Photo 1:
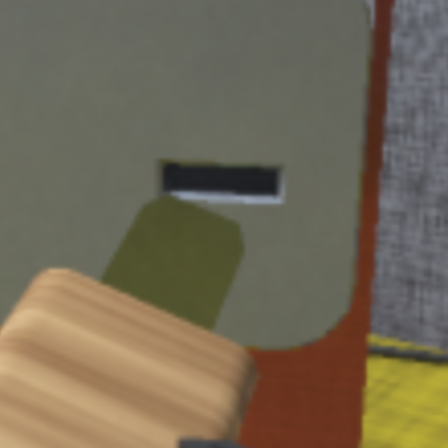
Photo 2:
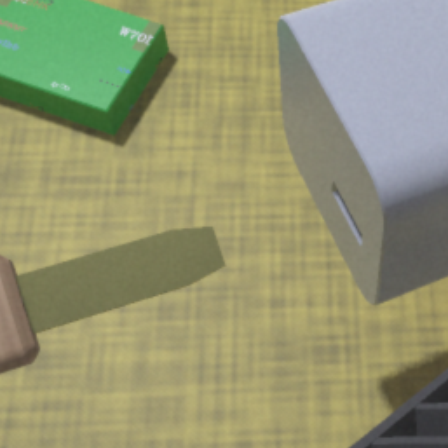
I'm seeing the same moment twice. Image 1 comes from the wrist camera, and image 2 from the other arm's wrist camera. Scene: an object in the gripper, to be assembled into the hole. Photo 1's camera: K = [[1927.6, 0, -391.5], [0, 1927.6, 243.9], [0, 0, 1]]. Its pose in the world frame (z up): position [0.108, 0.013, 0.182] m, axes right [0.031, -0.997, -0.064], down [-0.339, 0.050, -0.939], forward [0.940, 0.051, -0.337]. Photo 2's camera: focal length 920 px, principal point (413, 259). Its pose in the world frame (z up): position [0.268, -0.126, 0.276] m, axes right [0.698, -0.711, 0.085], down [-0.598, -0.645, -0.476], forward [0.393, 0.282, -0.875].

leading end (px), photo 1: (201, 210)
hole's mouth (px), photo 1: (220, 181)
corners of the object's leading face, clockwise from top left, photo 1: (167, 192), (239, 223), (236, 229), (164, 198)
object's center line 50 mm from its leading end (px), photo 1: (116, 384)
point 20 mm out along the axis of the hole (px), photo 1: (206, 234)
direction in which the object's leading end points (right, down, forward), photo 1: [0.42, -0.33, 0.85]
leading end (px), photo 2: (219, 245)
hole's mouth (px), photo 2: (346, 213)
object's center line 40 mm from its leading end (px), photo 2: (19, 306)
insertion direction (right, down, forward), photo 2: [0.89, -0.35, 0.28]
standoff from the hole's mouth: 29 mm
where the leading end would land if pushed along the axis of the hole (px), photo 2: (347, 198)
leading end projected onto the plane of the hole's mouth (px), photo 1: (222, 136)

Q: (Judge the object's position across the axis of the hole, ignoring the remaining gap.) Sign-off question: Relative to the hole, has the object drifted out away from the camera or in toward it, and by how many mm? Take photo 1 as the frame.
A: In toward the camera, 6 mm

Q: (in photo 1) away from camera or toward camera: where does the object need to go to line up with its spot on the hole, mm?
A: away from camera, 6 mm

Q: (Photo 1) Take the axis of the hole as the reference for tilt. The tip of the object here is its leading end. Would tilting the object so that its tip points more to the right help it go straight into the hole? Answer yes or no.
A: no

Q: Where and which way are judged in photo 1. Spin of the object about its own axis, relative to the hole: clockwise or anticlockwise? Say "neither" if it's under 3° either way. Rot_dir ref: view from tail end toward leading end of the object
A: clockwise

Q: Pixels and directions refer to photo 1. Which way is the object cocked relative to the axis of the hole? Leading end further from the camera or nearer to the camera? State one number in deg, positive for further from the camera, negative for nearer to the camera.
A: -1
